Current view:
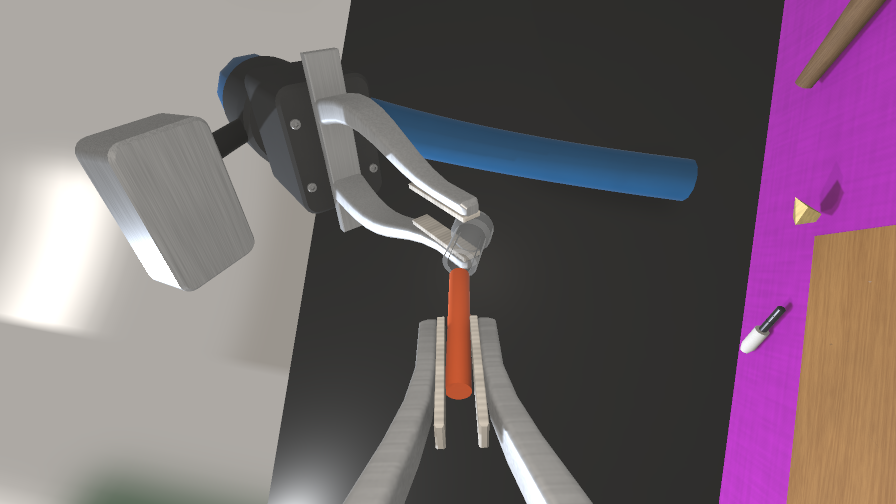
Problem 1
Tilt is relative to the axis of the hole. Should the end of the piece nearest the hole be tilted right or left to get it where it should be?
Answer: right
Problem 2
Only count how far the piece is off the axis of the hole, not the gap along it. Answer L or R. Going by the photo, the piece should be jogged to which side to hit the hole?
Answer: L
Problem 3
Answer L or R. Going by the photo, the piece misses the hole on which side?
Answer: R
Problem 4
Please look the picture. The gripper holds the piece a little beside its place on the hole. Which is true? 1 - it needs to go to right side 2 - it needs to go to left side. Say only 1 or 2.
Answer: 2
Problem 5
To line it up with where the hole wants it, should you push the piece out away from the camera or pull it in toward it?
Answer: Pull in
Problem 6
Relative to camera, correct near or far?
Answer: Near
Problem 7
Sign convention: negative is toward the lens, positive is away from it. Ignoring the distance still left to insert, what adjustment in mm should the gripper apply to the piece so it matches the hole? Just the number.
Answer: -3.4
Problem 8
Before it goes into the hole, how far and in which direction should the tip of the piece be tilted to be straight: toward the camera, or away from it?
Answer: 4° toward the camera
